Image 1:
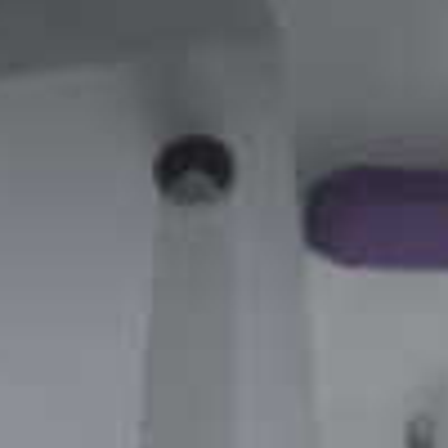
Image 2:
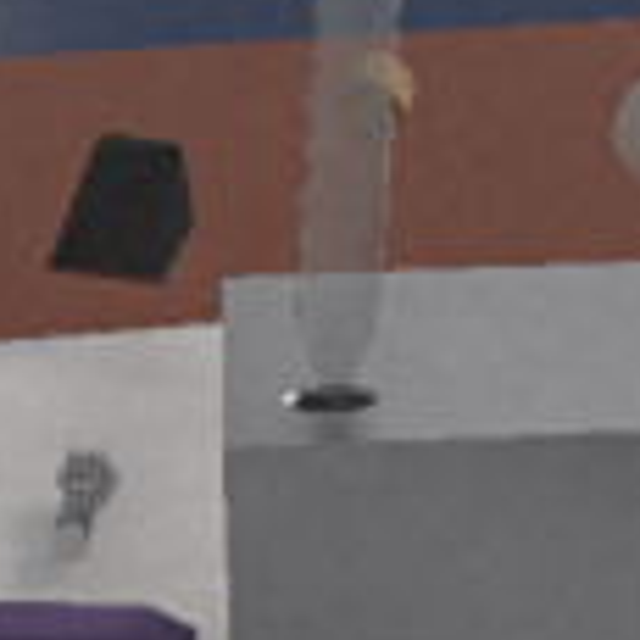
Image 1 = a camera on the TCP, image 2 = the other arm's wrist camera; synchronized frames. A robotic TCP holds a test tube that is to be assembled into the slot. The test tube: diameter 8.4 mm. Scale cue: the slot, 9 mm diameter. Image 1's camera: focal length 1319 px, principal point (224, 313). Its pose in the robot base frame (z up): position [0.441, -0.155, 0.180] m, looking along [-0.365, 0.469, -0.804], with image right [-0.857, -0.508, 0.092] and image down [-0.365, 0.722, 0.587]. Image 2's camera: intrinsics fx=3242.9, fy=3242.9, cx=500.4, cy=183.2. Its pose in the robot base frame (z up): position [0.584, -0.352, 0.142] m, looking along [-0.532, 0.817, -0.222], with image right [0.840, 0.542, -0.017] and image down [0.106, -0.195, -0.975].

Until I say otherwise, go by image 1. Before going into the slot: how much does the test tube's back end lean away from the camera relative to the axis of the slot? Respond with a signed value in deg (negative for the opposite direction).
-0.7

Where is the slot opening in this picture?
(195, 171)

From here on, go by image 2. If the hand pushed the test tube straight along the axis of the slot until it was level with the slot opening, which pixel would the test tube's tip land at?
(333, 396)

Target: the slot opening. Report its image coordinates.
(333, 398)

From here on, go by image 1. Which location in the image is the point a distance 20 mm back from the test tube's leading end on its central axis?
(192, 275)

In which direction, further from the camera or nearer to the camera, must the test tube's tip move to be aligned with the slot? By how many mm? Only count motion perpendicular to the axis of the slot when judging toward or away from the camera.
0.7 mm nearer

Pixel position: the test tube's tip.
(195, 178)

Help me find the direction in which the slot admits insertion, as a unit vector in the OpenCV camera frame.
[-0.09, -0.59, 0.80]

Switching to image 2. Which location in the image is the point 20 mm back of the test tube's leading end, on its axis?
(345, 206)

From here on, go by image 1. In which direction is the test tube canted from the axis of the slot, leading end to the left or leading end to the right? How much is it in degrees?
5.1° right

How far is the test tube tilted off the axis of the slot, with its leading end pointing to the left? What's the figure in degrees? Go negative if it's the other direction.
-5.1

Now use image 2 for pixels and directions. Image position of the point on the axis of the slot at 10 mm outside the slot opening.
(330, 304)

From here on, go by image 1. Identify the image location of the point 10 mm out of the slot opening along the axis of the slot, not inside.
(201, 217)

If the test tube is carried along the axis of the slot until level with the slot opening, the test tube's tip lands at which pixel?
(195, 177)

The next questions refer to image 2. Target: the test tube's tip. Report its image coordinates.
(333, 394)
